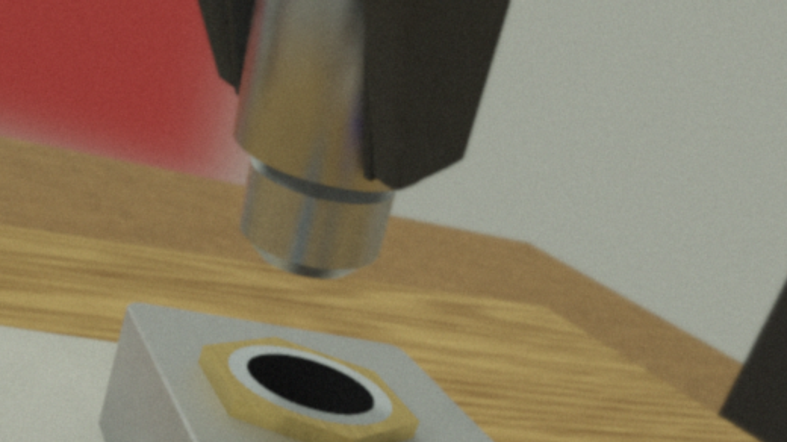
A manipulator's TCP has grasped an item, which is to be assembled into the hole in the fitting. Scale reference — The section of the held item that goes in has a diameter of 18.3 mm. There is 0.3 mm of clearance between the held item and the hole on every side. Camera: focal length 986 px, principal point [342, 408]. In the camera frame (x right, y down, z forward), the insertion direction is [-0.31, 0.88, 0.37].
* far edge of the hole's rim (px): [316, 361]
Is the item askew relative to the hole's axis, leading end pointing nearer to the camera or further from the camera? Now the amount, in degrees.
further, 10 degrees
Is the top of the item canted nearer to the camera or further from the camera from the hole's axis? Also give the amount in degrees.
nearer, 10 degrees
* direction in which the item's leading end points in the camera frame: [-0.22, 0.82, 0.53]
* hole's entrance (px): [311, 383]
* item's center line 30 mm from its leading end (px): [359, 15]
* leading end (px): [305, 255]
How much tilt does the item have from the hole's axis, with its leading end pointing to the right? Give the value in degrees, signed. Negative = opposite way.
4
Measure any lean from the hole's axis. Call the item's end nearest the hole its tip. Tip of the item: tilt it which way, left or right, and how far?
4° to the left
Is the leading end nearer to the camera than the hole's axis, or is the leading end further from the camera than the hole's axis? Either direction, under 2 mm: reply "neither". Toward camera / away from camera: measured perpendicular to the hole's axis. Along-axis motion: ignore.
nearer
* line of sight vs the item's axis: 66 degrees
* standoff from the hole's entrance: 18 mm
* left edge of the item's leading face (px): [257, 242]
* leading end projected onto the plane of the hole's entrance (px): [265, 382]
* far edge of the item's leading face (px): [312, 236]
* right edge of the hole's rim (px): [374, 403]
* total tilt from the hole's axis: 11 degrees
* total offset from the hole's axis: 8 mm
